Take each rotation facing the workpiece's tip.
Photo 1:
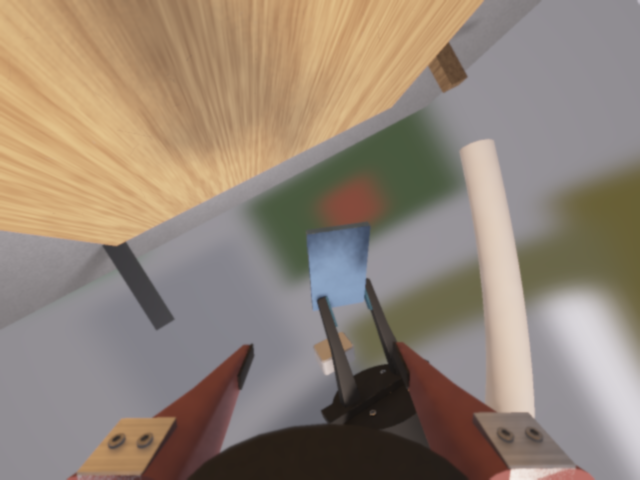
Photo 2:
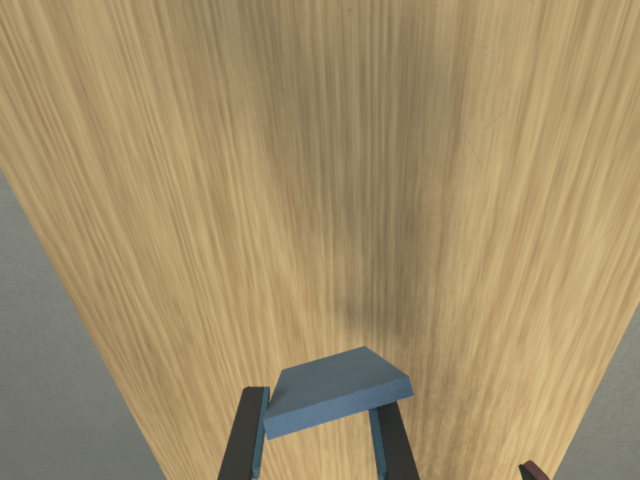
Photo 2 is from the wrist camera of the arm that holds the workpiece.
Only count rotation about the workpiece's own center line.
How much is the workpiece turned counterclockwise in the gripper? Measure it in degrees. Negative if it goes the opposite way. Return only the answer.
-17.0
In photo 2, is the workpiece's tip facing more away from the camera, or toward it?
away
